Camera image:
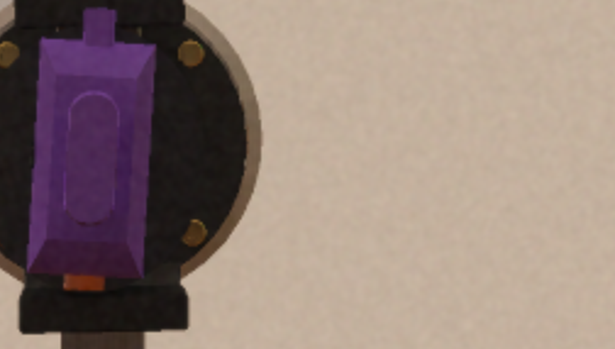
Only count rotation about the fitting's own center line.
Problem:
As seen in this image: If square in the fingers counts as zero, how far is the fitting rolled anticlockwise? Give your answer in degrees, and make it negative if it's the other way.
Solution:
-4

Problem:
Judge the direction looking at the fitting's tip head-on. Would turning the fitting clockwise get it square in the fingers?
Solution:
No

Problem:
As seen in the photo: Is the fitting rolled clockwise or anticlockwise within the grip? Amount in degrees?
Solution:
4° clockwise

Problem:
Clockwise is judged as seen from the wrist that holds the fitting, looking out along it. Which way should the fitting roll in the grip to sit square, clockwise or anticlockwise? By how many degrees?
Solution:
4° clockwise
